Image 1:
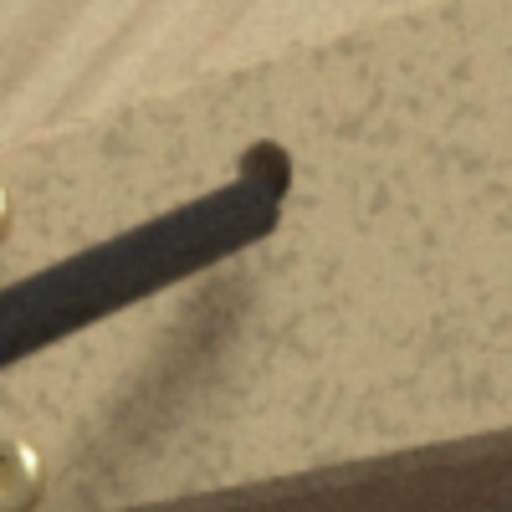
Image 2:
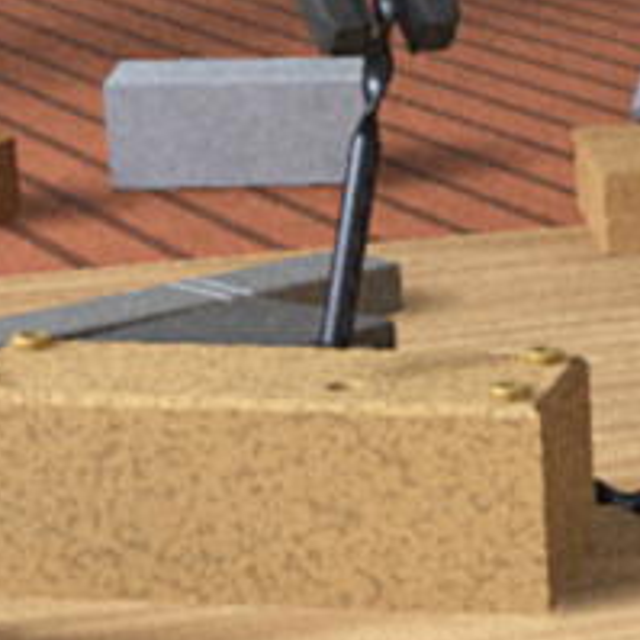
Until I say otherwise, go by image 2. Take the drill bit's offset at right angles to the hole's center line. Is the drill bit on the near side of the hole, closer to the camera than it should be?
No

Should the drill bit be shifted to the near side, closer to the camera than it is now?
Yes

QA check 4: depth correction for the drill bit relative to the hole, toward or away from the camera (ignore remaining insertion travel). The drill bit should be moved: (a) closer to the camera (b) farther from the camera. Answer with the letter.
a

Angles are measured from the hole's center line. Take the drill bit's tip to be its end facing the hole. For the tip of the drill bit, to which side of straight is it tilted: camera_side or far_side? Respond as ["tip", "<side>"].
["tip", "camera_side"]

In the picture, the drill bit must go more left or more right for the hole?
More right

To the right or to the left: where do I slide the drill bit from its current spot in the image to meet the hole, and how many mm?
To the right, 1 mm

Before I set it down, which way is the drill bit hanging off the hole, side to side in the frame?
Left

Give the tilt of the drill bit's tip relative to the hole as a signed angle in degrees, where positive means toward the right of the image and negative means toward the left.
-12°

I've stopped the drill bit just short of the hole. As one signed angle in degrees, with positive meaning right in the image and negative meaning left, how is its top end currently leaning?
12°
